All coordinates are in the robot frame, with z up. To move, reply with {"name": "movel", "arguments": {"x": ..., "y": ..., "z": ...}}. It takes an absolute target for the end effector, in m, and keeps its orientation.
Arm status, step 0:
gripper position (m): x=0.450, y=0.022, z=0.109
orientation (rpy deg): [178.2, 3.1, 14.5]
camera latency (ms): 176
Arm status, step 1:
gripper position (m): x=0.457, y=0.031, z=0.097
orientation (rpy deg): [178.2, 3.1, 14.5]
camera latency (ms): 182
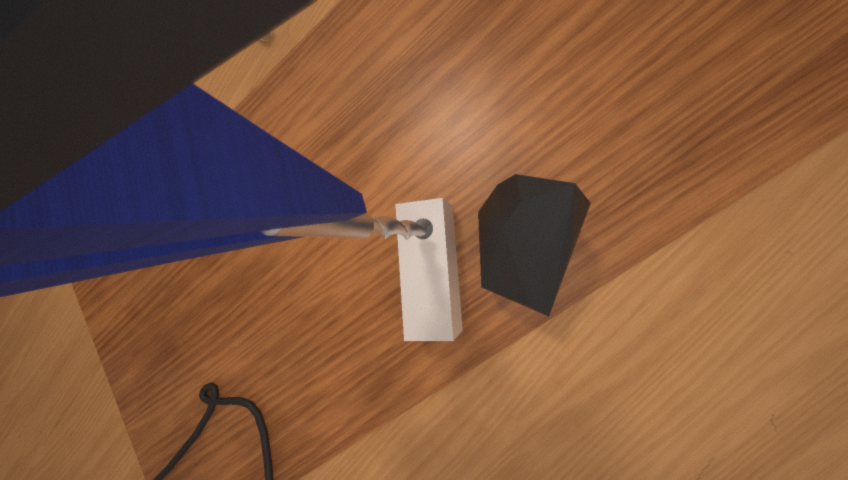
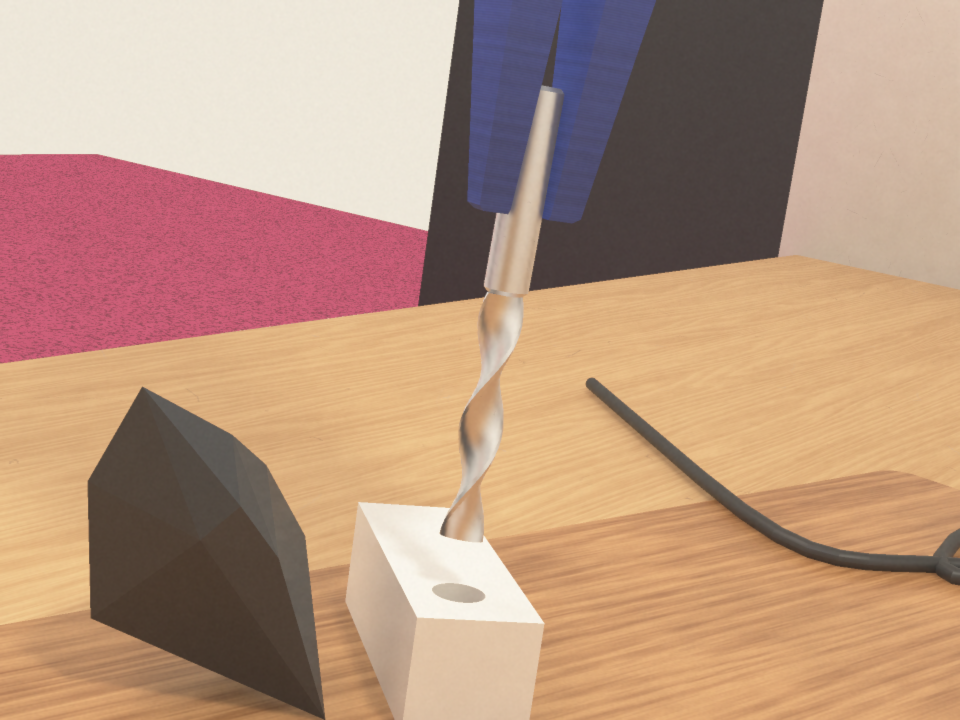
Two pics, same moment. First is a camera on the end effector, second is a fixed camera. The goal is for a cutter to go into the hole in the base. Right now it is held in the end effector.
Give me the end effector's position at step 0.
x=0.450, y=0.022, z=0.109
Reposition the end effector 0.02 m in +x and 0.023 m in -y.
{"name": "movel", "arguments": {"x": 0.477, "y": 0.008, "z": 0.097}}
